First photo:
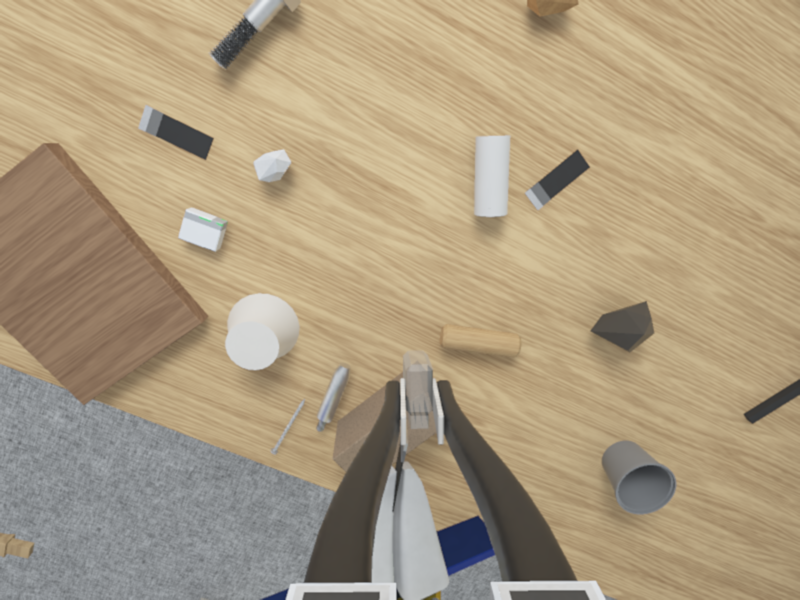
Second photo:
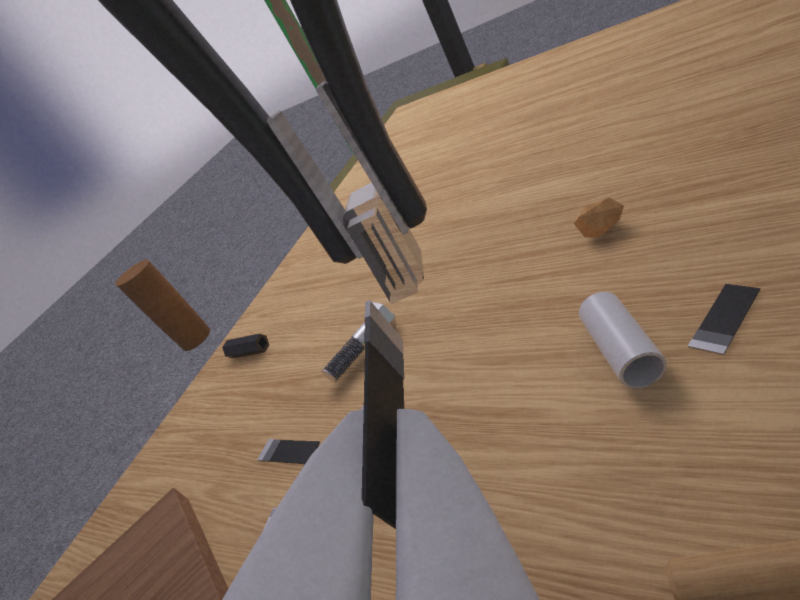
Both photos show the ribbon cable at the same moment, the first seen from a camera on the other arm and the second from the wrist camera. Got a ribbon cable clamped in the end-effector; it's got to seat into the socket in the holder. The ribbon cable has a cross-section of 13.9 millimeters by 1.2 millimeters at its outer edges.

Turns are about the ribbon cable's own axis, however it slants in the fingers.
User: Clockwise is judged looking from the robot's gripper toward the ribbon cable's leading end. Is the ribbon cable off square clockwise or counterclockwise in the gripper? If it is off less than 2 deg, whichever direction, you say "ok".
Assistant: Counterclockwise
